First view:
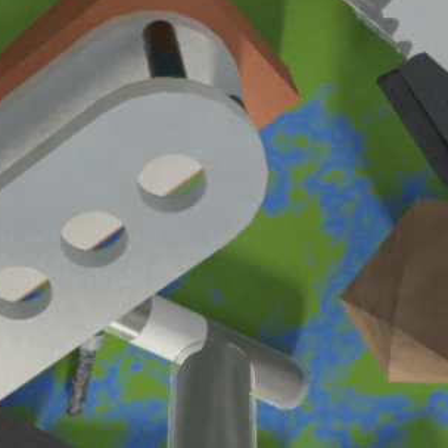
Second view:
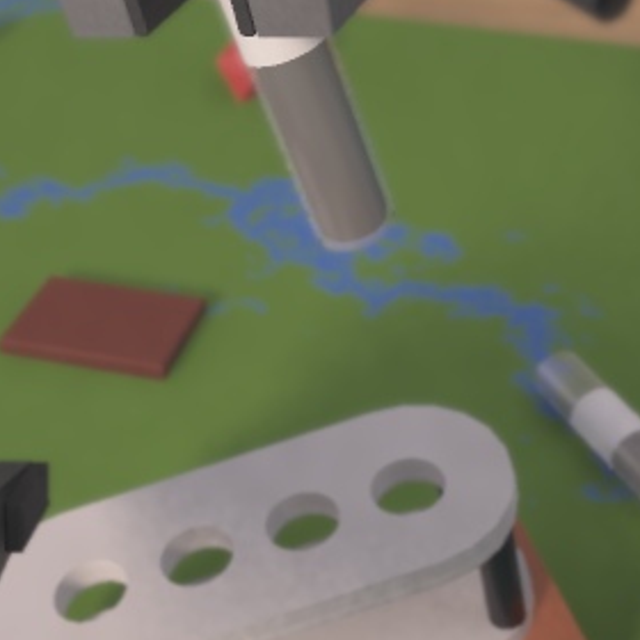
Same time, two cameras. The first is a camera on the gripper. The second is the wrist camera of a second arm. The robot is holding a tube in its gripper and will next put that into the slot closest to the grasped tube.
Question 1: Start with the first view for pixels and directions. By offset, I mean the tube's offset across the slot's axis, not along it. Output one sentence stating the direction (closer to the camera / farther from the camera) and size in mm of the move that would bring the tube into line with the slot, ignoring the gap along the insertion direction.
Move it 2 mm farther from the camera.

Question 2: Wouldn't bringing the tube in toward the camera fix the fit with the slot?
No

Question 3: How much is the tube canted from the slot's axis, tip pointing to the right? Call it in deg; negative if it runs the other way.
8

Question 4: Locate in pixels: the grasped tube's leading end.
(212, 368)

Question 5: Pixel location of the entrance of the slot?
(172, 184)

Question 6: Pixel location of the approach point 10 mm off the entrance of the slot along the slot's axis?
(180, 227)

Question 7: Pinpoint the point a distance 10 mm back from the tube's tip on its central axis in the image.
(211, 436)

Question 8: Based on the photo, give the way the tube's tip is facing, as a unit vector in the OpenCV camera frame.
[0.12, -0.47, 0.88]

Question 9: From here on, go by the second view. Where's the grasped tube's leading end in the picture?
(358, 229)

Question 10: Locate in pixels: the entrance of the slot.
(407, 486)

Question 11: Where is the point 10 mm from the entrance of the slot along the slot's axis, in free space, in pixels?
(394, 428)

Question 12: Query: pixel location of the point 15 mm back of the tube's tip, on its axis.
(311, 110)

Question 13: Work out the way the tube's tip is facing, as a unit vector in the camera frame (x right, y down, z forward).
[0.36, 0.79, 0.50]

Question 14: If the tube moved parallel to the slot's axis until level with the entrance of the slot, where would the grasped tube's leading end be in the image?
(413, 475)

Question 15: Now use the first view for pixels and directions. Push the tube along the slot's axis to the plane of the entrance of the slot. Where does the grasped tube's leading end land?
(172, 172)
